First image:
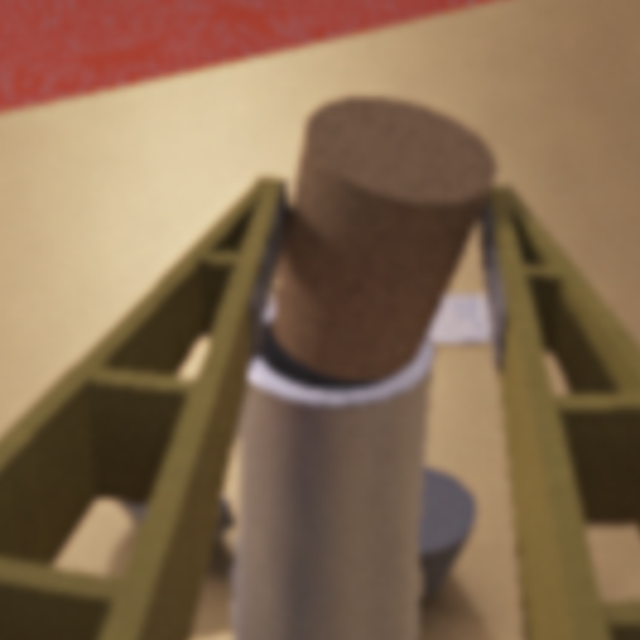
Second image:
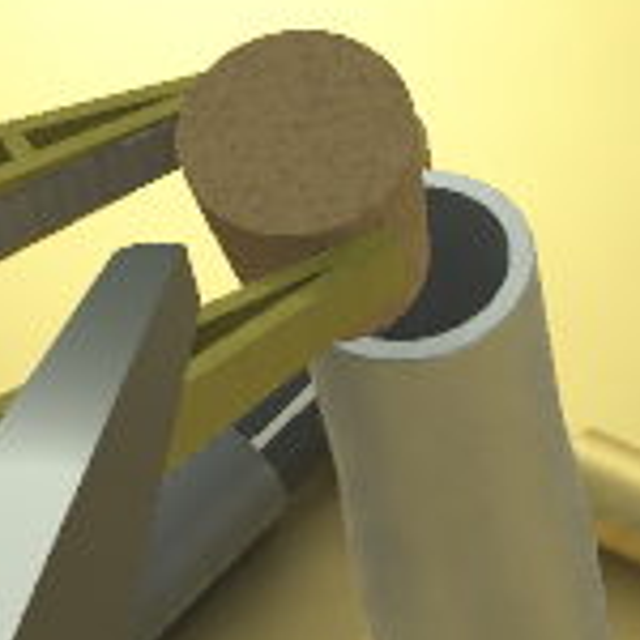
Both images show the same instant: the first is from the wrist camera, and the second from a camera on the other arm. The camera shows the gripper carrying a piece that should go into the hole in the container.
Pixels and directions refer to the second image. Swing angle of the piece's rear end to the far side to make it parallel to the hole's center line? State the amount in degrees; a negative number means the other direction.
12.5

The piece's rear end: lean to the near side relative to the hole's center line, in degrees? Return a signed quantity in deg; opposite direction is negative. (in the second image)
12.5

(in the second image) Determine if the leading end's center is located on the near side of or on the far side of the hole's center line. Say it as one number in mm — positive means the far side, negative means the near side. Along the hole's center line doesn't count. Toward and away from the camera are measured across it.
-5.7

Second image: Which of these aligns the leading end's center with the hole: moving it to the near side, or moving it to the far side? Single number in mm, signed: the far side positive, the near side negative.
5.7
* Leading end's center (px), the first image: (347, 328)
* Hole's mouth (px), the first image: (335, 344)
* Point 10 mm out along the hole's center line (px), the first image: (336, 293)
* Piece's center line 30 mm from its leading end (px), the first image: (396, 165)
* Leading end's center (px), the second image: (335, 259)
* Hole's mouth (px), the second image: (410, 261)
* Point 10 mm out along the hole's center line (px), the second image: (400, 212)
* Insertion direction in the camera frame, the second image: [-0.01, 0.64, 0.77]
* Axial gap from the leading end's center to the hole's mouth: 10.6 mm
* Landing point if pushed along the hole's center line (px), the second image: (348, 311)
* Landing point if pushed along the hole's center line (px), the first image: (344, 383)

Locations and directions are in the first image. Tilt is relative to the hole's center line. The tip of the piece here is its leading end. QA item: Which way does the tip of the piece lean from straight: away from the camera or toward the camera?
The tip leans 5.5° away from the camera.

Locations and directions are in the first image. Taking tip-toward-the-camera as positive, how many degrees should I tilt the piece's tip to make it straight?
5.5 degrees
